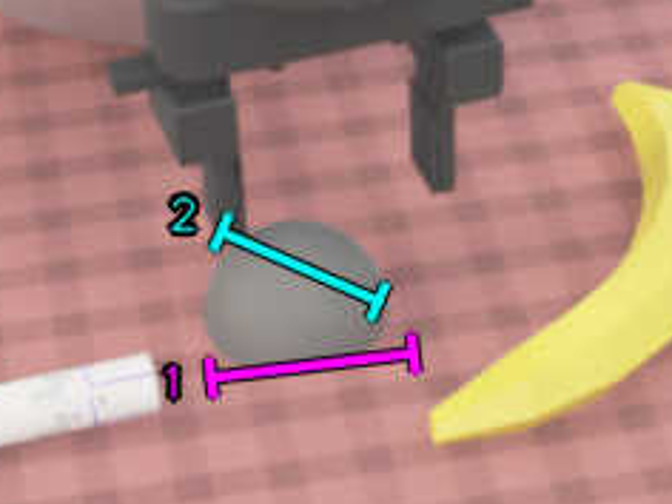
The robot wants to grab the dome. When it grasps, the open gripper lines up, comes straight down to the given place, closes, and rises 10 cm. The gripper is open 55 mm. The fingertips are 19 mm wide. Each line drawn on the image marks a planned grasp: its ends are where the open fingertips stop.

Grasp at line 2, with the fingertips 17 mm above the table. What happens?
It slips out of the fingers as they lift.
